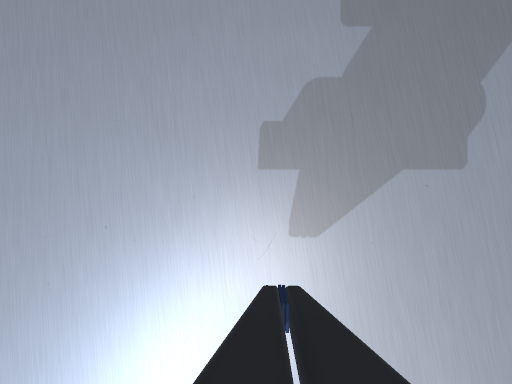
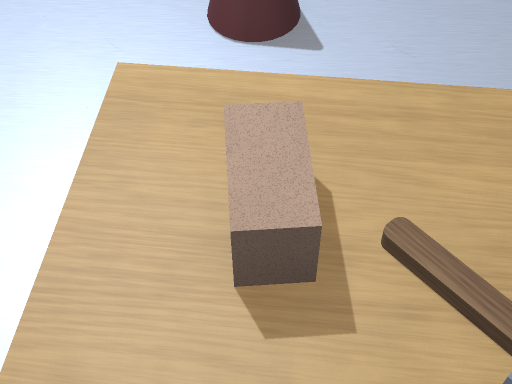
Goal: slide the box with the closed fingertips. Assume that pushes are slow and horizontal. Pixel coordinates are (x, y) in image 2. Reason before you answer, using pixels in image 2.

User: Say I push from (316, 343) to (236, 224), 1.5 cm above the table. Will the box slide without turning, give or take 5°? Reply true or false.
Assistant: Center of mass: (268, 191)
Looking along the push, its line passes 2.3 cm left of the center of mass.
Pushing on the left turns it clockwise.
Answer: false
